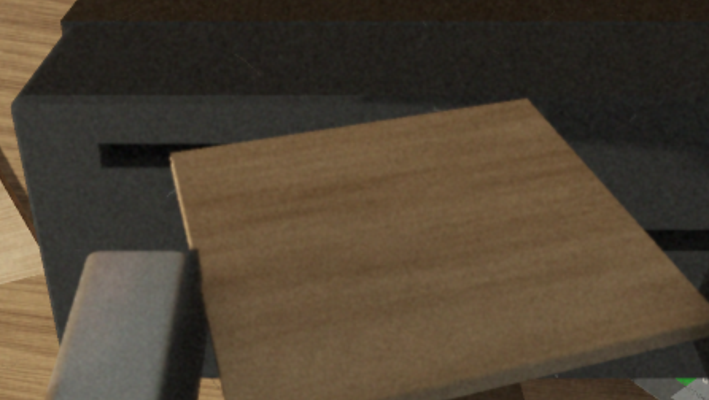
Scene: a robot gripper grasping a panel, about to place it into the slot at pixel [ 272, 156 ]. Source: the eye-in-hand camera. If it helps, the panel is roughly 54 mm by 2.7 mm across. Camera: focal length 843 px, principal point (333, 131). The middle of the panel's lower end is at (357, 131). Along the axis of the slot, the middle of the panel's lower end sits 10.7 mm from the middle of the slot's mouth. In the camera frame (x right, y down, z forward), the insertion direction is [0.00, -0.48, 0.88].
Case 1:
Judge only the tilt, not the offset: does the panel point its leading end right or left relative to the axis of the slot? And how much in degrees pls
16.7 degrees left
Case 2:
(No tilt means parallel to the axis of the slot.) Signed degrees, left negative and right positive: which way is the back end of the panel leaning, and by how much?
+16.7°
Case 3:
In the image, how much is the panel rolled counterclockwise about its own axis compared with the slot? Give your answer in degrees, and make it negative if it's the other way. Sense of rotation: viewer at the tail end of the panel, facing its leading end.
0.0
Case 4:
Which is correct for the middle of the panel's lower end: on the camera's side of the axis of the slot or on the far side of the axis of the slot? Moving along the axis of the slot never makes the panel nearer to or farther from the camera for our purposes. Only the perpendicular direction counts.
Camera's side
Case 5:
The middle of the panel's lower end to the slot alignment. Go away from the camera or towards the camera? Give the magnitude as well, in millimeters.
11.1 mm away
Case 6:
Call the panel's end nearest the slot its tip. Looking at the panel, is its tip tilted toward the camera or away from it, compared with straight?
toward
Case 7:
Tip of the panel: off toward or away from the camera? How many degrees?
Toward, 5.7°
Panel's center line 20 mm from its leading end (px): (405, 218)
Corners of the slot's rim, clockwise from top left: (99, 144), (444, 144), (442, 168), (102, 168)
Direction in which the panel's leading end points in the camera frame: [-0.28, -0.55, 0.78]
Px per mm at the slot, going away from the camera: 5.3
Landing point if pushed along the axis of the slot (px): (355, 98)
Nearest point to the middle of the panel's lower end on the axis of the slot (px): (267, 191)
